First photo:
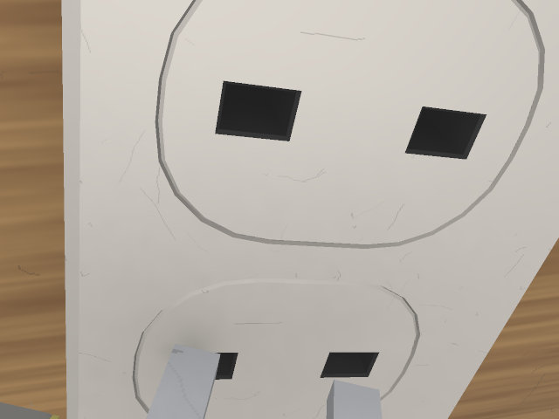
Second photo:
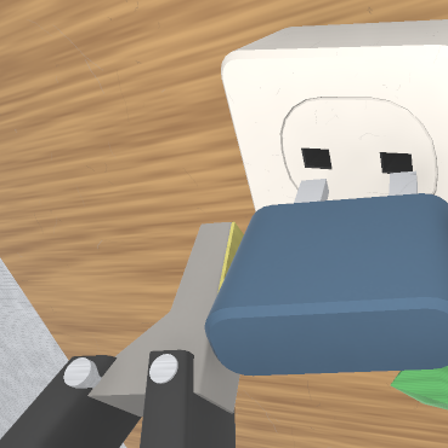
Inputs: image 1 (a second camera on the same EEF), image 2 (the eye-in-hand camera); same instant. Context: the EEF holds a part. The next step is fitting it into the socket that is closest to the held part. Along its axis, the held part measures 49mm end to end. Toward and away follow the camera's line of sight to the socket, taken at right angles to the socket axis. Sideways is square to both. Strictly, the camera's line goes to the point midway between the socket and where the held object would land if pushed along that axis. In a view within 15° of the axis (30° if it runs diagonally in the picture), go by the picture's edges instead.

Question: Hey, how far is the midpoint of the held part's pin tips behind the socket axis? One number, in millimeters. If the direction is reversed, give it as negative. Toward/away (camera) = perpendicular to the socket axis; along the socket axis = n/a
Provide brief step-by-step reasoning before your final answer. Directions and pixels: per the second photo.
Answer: The second photo: tip at (359, 181), socket at (355, 161)
The first photo: tip at (274, 374), socket at (280, 365)
Let g be the gap along the axis, d the offset away from the second photo's camera, and s the offset to the right in the second photo
s ≈ 4.1 mm
In the second photo it looks 3.1 mm out along the axis: 0.59 g + 0.81 d - 0.02 s = 3.1
In the first photo it looks 1.0 mm out along the axis: 0.79 g - 0.28 d - 0.54 s = 1.0
Solving: g = 4.3 mm, d = 0.8 mm
Answer: 0.8
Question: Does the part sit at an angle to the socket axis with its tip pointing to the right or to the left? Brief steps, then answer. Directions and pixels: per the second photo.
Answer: Tip at (359, 181)
30 mm back along its center line: (346, 264)
If it were straight, that would be at (300, 253)
The difference has a component of 41.4 px to the right
At about 5.09 px/mm, that's 41.4 / 5.09 = 8.1 mm
Its back end leans asin(8.1 / 30) = 16° that way, so its tip points to the left
Answer: Left
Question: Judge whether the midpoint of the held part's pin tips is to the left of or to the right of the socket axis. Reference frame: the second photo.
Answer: Right
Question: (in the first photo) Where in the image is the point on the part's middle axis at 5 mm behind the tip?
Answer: (270, 402)
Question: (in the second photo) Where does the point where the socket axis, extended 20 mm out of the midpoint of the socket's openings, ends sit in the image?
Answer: (319, 201)
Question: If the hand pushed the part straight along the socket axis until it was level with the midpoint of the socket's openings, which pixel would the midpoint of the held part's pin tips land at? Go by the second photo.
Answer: (365, 173)
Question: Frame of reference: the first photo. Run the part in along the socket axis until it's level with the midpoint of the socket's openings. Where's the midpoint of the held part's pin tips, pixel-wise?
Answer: (269, 350)
